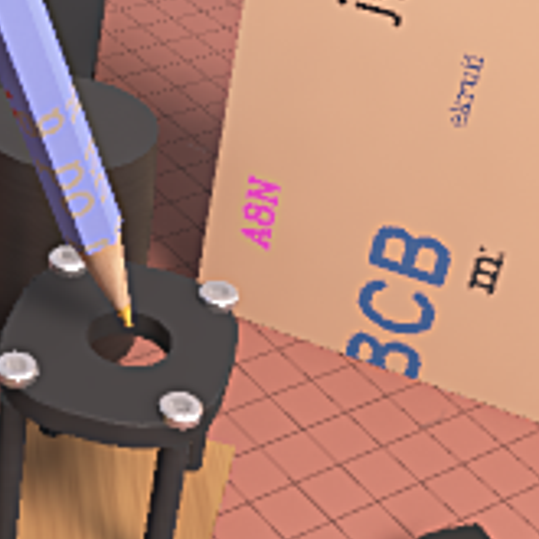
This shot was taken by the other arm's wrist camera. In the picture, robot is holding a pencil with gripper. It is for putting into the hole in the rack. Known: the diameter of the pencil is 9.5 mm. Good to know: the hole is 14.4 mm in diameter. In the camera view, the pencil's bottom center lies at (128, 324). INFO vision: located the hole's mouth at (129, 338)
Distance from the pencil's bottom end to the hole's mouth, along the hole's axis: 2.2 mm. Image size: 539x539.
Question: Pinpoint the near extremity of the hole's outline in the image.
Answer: (125, 365)
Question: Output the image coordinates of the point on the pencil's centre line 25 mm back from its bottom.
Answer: (88, 217)
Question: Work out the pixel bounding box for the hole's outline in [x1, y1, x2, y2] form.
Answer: [86, 311, 171, 366]
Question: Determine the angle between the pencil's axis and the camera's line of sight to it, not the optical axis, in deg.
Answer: 45
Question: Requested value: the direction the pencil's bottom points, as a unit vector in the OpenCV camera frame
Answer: [0.30, 0.70, 0.65]
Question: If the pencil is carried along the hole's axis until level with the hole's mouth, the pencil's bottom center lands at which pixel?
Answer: (127, 334)
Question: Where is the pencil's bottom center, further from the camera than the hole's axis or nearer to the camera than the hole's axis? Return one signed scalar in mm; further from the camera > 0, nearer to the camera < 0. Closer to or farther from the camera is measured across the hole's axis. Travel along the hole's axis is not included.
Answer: 0.9
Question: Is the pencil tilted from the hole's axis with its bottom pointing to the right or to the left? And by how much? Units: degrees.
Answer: 20 degrees right
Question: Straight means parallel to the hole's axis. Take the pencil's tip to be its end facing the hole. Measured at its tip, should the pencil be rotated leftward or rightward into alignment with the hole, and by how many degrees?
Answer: Leftward, 20°
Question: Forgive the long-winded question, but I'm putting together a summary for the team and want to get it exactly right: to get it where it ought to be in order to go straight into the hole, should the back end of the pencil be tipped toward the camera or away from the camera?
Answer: Away
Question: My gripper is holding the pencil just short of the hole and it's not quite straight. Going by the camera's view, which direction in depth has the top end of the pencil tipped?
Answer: Toward the camera
